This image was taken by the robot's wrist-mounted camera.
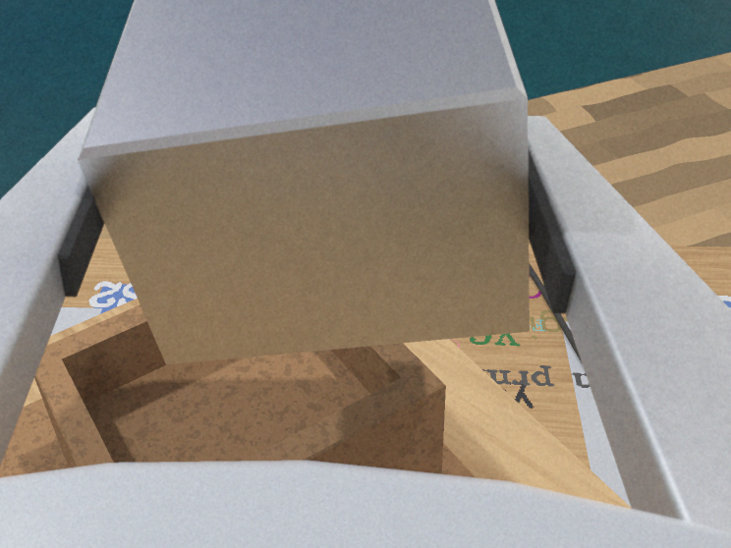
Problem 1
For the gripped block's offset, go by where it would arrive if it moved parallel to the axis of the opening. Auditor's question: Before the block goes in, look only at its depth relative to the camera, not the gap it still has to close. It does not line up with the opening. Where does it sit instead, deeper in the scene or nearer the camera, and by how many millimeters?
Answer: Nearer the camera, 13.0 mm
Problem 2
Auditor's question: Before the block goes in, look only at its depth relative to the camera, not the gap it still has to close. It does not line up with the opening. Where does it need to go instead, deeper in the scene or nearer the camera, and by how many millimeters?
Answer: Deeper in the scene, 13.0 mm
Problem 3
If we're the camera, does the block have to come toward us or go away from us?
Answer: away from us
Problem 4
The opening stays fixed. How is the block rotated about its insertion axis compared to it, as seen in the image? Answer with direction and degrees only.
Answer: clockwise 33 degrees
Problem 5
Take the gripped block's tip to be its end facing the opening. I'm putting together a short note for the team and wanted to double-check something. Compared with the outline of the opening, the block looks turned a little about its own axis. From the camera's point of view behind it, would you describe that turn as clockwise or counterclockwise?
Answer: Clockwise
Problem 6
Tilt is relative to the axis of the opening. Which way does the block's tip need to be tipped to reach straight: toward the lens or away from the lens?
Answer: Toward the lens, by 3°.
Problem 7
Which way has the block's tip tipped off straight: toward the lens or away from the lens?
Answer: Away from the lens, by 3°.
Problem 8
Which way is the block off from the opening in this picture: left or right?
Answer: right
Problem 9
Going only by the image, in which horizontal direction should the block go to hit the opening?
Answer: Leftward
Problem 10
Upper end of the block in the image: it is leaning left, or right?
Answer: left
